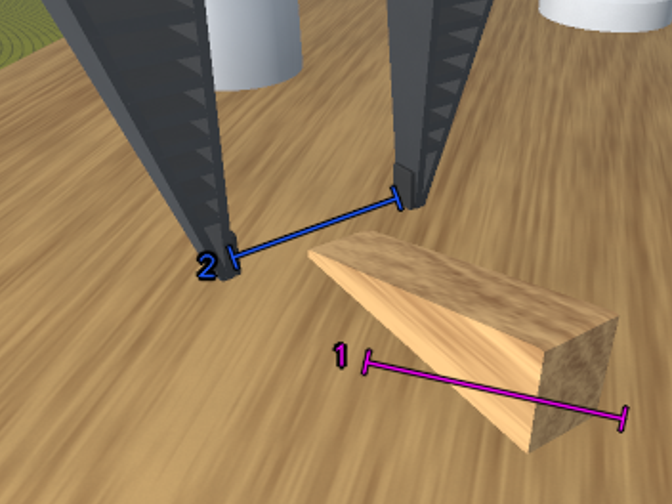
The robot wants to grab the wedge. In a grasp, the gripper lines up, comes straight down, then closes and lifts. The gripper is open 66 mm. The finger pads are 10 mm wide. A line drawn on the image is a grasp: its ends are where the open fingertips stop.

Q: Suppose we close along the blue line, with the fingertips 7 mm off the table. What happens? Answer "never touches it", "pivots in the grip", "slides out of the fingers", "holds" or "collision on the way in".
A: never touches it
